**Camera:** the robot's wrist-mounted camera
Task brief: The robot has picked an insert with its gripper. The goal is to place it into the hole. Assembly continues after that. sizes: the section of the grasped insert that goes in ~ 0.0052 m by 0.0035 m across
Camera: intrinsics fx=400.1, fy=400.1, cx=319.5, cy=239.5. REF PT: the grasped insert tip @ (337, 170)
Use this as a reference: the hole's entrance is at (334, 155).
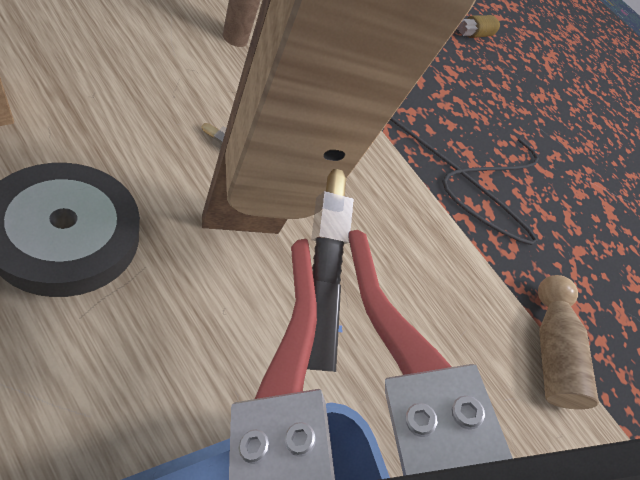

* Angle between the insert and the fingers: 30°
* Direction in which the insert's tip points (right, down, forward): [0.11, -0.96, 0.24]
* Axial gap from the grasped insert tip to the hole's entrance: 4.1 mm
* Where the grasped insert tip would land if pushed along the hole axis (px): (335, 158)
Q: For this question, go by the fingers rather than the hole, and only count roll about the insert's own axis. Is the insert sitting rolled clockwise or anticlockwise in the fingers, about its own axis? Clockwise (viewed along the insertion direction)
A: Clockwise
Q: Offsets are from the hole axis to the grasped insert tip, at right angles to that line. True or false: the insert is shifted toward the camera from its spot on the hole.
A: False
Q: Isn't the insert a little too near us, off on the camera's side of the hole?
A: No
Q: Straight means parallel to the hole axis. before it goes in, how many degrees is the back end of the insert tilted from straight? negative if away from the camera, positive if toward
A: -11°
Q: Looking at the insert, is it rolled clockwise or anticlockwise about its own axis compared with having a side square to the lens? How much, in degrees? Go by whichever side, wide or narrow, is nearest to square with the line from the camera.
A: Clockwise, 23°
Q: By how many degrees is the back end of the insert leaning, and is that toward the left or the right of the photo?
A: 16°, toward the left.
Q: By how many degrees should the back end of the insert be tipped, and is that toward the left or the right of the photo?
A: 16°, toward the right.
